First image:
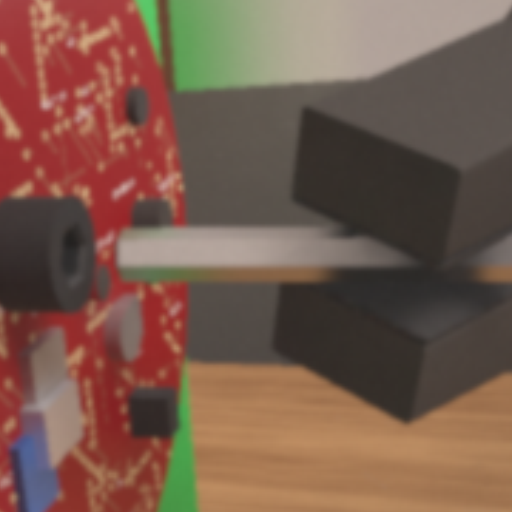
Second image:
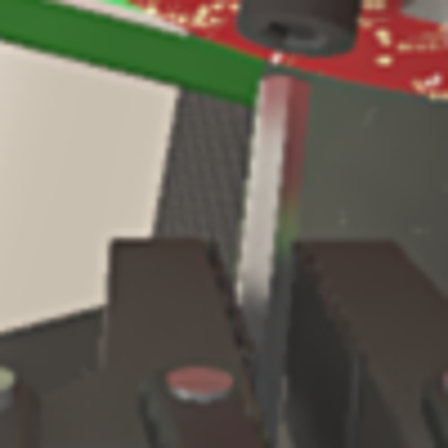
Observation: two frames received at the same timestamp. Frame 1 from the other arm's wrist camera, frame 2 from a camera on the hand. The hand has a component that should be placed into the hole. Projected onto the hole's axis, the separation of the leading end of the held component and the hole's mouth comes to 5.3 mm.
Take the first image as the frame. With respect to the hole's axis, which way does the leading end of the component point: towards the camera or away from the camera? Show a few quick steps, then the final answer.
If it were straight, the component would be seen about 68° from end-on
It's seen about 77° from end-on
Its rear end leans 77 - 68 = 9° away from the camera, so its leading end points towards the camera
Answer: Towards
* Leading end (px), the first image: [119, 254]
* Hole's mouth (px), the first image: [74, 254]
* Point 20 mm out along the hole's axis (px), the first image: [253, 255]
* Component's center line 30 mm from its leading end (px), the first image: [409, 253]
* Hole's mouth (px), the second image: [294, 35]
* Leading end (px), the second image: [285, 84]
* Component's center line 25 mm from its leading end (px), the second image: [261, 317]
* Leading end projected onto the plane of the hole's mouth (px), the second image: [294, 35]
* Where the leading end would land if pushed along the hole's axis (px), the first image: [73, 254]

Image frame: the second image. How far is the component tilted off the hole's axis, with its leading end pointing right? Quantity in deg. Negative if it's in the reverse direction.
-4

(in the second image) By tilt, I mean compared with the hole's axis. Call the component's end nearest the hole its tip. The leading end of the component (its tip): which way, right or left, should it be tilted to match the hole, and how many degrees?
Right, 4°
